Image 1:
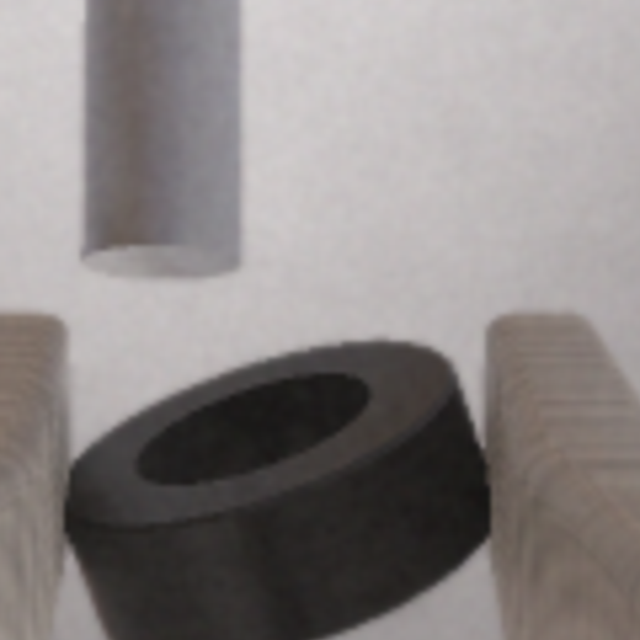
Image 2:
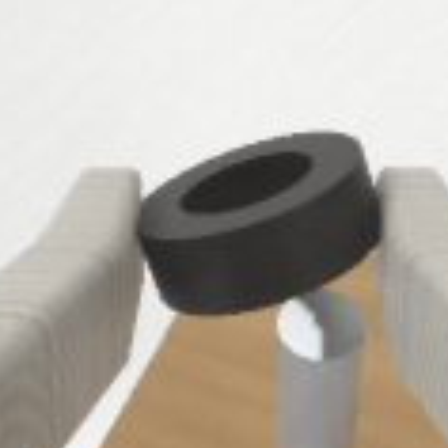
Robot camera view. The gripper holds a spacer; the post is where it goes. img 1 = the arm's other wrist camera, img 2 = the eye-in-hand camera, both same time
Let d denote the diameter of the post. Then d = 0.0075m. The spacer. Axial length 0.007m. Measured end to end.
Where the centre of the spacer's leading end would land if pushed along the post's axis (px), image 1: (252, 268)
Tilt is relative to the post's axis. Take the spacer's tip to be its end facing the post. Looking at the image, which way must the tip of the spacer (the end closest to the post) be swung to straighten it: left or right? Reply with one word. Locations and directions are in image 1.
right
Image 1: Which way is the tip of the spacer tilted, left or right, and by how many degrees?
Left, 18.8 degrees
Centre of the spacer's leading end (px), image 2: (273, 259)
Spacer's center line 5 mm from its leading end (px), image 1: (286, 523)
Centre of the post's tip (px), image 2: (321, 323)
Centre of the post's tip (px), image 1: (162, 263)
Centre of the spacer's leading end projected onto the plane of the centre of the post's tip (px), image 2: (272, 313)
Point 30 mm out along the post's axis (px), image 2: (333, 75)
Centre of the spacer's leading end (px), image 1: (252, 428)
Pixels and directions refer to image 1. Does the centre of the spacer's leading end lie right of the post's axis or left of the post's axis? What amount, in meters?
0.004 m right
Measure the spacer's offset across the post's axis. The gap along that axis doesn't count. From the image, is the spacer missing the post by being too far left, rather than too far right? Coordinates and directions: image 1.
No
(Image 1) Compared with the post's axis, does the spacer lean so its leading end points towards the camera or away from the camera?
Towards
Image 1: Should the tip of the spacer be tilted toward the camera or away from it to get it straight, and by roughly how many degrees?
Away from the camera, 29.2°
